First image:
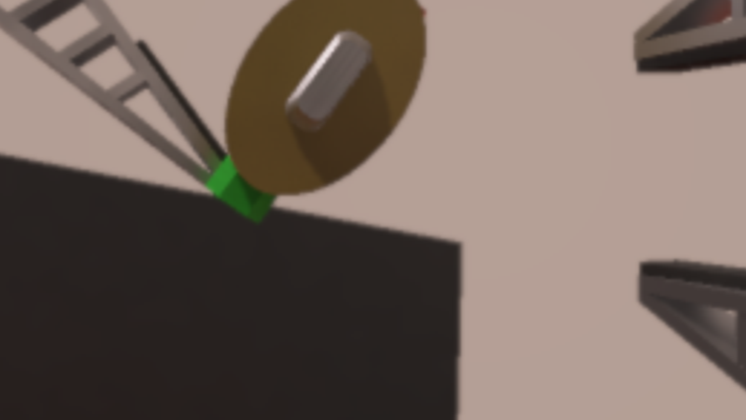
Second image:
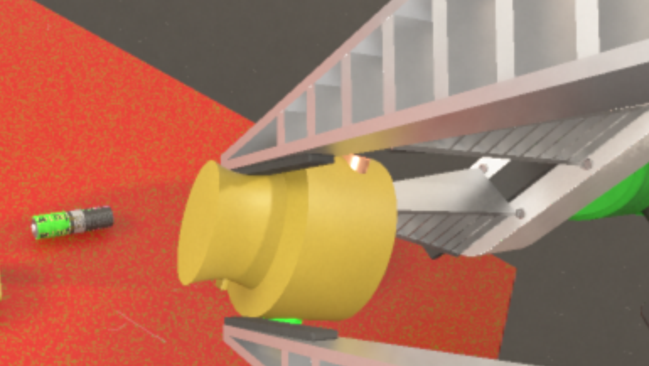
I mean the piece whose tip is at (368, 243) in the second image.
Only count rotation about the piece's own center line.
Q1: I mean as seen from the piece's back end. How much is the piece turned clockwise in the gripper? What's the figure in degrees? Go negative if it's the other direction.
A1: +19
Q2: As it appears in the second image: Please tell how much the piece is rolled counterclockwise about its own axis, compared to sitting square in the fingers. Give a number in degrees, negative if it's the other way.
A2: -19
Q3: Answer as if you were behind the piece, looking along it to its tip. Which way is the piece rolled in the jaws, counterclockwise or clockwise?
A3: clockwise
